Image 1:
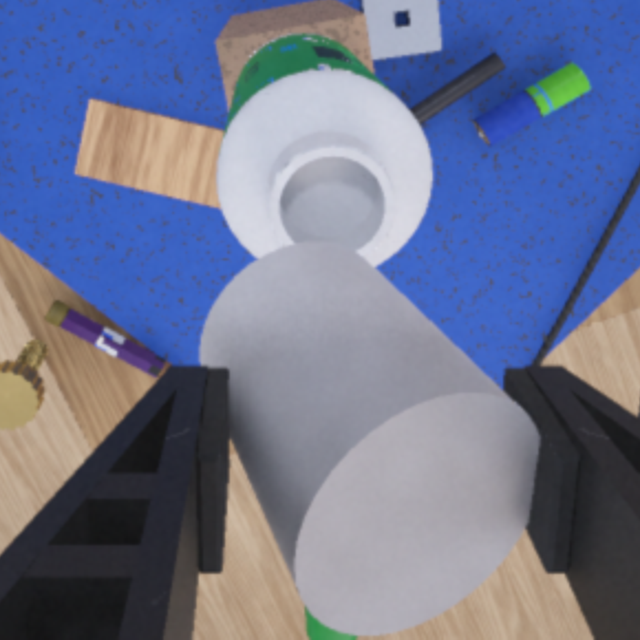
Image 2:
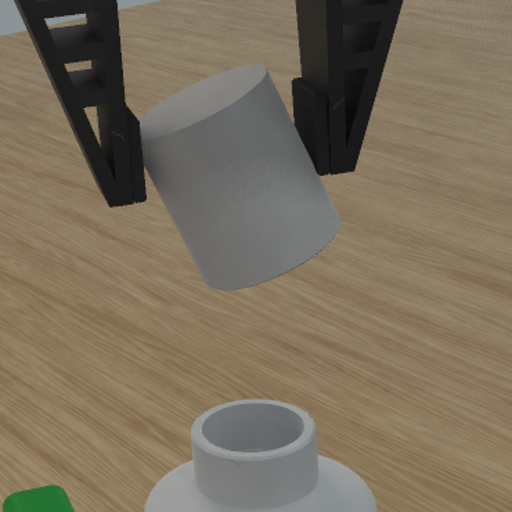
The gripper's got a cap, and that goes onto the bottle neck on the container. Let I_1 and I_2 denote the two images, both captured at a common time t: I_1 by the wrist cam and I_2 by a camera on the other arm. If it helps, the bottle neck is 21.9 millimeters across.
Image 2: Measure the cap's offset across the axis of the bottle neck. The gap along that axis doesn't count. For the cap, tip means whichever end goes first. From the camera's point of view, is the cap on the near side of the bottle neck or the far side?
The far side.

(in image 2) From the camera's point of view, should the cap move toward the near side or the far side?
Toward the near side.

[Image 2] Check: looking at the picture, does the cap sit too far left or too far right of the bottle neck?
Too far right

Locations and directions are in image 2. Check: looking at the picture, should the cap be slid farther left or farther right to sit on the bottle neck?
Farther left

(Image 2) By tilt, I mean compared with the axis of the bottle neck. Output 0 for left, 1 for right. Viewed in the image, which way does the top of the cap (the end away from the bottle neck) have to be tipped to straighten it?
1

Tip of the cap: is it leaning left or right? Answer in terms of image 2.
Right.

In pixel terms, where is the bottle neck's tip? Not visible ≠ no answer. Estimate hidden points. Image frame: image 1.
(332, 207)

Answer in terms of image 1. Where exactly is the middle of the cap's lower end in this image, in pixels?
(296, 332)

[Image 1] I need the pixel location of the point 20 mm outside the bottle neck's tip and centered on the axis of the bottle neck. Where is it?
(345, 255)

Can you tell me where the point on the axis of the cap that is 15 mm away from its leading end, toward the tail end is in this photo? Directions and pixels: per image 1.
(350, 409)

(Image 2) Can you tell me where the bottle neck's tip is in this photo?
(252, 426)

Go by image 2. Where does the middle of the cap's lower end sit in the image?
(271, 250)

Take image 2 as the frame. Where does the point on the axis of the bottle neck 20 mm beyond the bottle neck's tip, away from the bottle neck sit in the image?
(244, 322)

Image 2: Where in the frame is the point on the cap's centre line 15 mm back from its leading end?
(234, 176)

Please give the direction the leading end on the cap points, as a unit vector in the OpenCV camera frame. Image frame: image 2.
[0.46, 0.86, 0.21]

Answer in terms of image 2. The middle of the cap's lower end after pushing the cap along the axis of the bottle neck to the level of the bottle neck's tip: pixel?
(282, 404)

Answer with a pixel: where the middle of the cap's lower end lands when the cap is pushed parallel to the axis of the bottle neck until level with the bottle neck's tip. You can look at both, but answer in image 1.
(288, 242)
